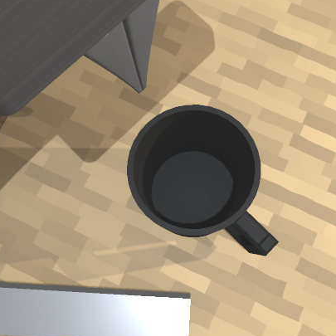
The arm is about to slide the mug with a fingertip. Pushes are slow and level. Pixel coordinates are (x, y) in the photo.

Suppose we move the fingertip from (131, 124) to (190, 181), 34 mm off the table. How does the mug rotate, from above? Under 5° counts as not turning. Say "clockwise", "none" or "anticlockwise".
none
